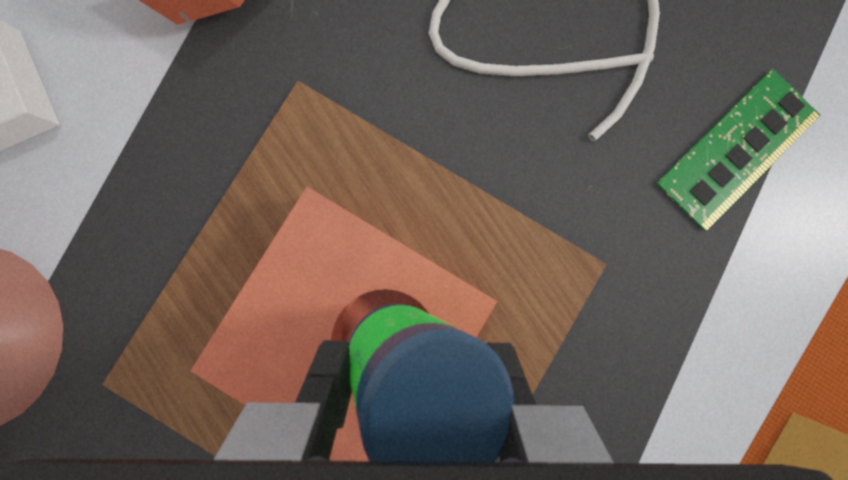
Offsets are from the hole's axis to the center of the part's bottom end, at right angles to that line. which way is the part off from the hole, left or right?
right

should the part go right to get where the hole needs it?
no

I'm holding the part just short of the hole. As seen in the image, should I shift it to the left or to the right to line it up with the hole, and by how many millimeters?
To the left, 5.1 mm

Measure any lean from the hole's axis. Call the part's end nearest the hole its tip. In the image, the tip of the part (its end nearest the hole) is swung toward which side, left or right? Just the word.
left
